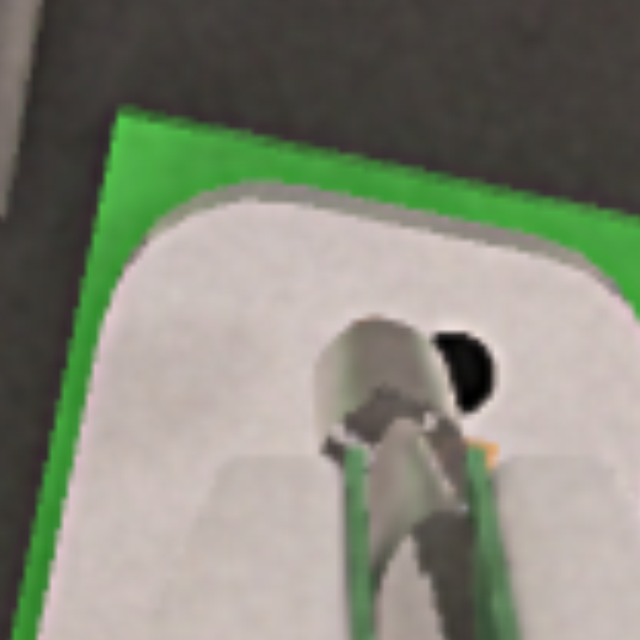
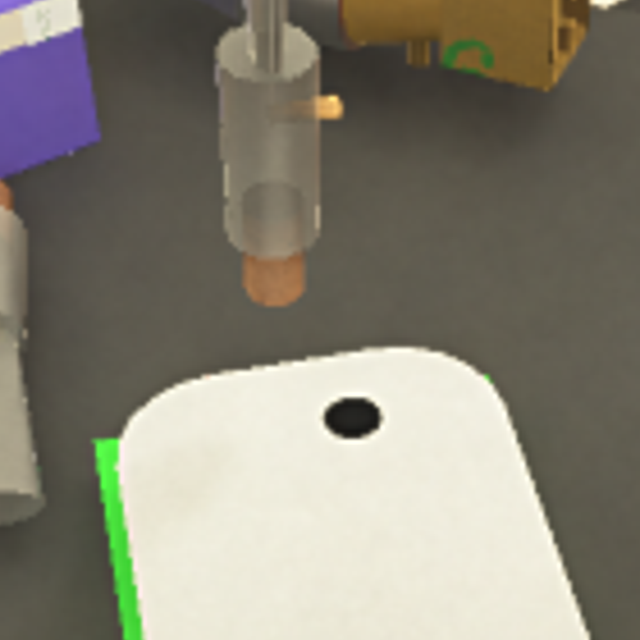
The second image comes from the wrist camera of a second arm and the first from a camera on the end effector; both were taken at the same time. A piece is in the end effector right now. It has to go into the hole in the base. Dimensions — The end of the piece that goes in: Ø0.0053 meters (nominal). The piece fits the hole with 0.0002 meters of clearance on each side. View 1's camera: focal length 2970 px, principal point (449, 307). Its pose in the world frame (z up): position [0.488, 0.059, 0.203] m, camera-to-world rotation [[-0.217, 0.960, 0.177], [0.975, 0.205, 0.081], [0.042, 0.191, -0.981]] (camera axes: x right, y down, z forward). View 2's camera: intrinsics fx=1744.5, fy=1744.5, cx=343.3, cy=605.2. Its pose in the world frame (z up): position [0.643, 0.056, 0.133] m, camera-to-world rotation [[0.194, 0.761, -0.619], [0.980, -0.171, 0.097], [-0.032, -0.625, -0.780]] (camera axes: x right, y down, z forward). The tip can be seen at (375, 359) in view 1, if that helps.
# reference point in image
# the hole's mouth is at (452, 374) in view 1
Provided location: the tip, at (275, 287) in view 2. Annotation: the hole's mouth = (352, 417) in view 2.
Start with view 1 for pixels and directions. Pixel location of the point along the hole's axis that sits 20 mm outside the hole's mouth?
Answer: (467, 447)
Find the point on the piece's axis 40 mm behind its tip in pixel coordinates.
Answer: (412, 562)
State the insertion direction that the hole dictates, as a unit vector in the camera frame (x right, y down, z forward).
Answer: [-0.04, -0.19, 0.98]
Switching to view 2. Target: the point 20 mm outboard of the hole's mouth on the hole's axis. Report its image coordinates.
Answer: (346, 254)
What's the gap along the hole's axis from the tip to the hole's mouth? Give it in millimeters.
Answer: 15.0 mm
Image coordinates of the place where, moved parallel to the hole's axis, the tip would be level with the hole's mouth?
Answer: (284, 406)
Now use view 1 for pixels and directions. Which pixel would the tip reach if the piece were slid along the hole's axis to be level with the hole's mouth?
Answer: (371, 311)
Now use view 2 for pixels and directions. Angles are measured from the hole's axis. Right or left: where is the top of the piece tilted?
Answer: right
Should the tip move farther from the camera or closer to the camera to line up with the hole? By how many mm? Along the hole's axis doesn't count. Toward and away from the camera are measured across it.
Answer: Closer, 2.1 mm
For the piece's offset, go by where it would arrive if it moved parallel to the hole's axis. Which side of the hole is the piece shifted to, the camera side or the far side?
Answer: The far side, 2.1 mm.
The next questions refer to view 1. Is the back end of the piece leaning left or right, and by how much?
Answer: Right, 1.5°
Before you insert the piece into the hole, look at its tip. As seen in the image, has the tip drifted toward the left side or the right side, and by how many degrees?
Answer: The left side, 1.5 degrees
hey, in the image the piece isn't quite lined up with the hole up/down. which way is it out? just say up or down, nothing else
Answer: up
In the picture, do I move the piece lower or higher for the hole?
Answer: Move it lower in the picture.
